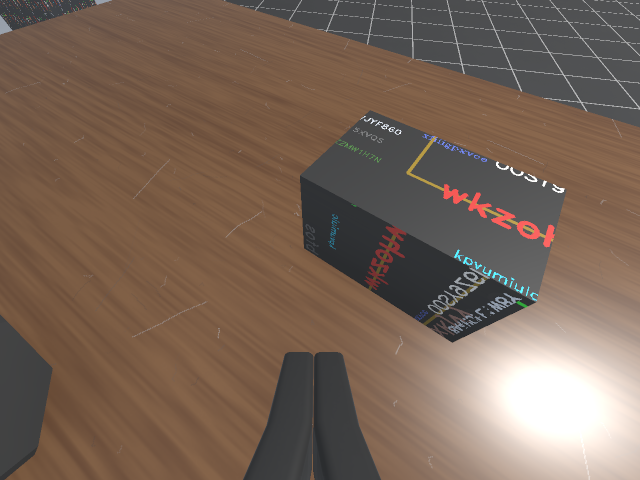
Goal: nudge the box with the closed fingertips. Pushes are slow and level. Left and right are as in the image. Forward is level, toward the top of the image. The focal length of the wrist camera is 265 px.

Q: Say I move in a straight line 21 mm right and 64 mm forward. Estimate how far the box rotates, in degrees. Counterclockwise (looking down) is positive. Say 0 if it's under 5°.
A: -31

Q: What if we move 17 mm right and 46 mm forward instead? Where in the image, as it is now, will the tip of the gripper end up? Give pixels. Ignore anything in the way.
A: [354, 259]
